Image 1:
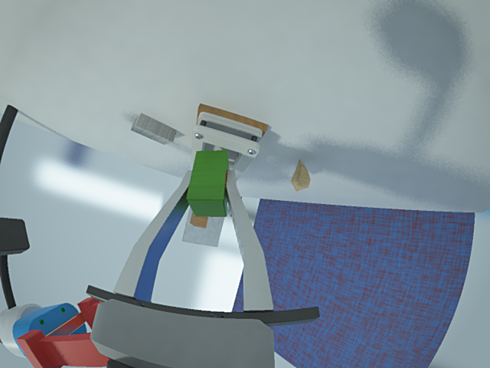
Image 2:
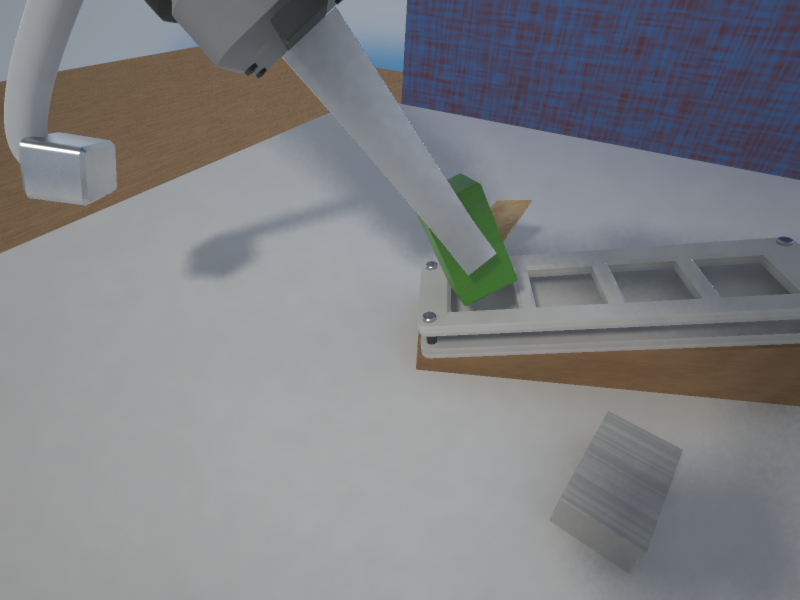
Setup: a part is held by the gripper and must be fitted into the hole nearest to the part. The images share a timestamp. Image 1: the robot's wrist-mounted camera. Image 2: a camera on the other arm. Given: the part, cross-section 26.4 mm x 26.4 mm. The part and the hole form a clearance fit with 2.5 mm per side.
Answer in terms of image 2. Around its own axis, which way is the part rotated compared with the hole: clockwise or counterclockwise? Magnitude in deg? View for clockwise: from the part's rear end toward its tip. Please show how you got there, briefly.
Across its tip, its midline runs from (458, 295) to (505, 271)
Matched to the hole, that would run from (457, 292) to (507, 275)
So it's rolled about 17° counterclockwise
So: counterclockwise, 17 deg
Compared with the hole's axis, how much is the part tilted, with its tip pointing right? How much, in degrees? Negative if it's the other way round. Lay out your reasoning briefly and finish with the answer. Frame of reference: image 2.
Tip at (482, 283)
10 mm back along its center line: (474, 266)
If it were straight, that would be at (481, 265)
The difference has a component of 7.0 px left
At about 2.2 px/mm, that's 7.0 / 2.2 = 3.2 mm
Its rear end leans asin(3.2 / 10) = 19° that way, so its tip points right
So: 19
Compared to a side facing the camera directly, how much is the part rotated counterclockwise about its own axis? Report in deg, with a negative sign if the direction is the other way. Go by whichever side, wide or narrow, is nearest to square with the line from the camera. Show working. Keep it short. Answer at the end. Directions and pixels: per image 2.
Across its tip, its midline runs from (458, 295) to (505, 271)
Square to the camera, that would run from (458, 293) to (506, 273)
So it's rolled about 9° counterclockwise
So: 9
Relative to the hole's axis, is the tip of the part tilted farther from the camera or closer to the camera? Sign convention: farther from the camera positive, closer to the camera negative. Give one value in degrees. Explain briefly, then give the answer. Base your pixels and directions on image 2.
Tip at (482, 283)
10 mm back along its center line: (474, 266)
If it were straight, that would be at (481, 265)
The difference has a component of 1.0 px farther from the camera
At about 1.18 px/mm, that's 1.0 / 1.18 = 0.8 mm
Its rear end leans asin(0.8 / 10) = 5° that way, so its tip points closer to the camera
So: -5
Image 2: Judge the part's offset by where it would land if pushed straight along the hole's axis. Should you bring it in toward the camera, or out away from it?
Out away from it
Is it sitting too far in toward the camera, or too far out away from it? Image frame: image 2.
Too far in toward the camera
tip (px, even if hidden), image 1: (213, 160)
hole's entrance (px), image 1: (219, 156)
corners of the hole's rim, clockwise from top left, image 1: (204, 143), (240, 153), (232, 167), (202, 158)
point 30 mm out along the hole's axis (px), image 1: (211, 187)
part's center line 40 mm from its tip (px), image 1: (208, 199)
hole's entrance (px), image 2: (482, 288)
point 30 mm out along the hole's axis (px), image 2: (480, 234)
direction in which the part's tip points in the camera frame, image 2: [0.43, 0.80, 0.43]
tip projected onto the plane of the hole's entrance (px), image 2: (482, 293)
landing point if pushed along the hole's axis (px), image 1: (215, 154)
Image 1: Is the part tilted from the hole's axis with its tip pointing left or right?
left
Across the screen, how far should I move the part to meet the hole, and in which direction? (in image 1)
4.2 mm to the right
